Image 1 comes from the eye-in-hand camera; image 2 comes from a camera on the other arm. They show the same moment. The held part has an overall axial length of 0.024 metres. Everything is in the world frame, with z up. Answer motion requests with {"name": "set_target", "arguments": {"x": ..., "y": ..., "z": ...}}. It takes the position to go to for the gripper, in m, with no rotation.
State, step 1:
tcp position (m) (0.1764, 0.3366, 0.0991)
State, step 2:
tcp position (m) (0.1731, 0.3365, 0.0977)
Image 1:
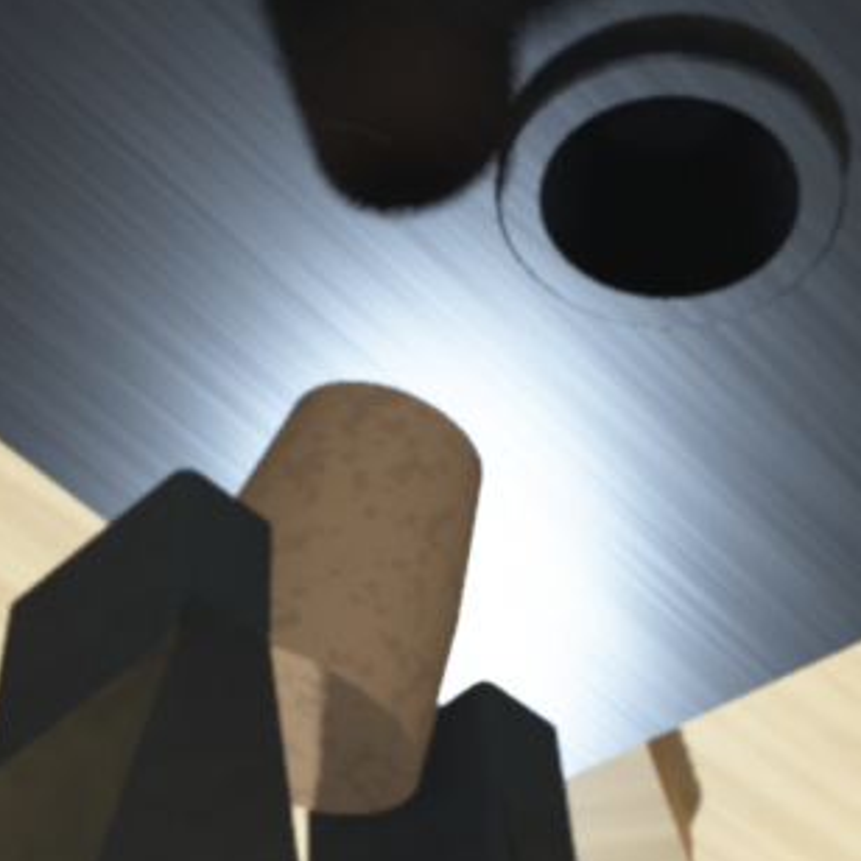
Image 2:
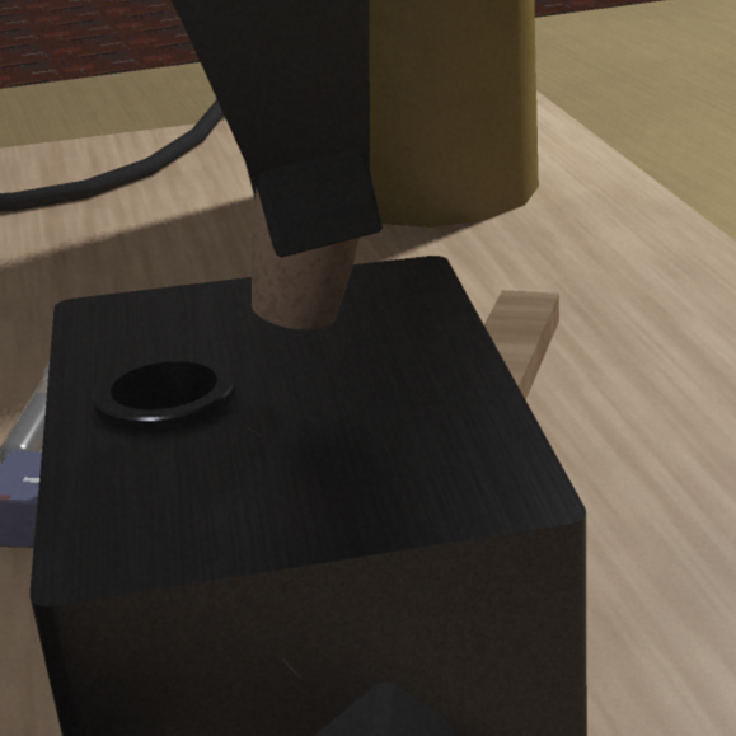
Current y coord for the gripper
0.3365
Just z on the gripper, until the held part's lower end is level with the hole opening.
{"name": "set_target", "arguments": {"x": 0.1731, "y": 0.3365, "z": 0.0849}}
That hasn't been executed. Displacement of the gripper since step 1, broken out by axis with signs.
(-0.0033, -0.0001, -0.0014)
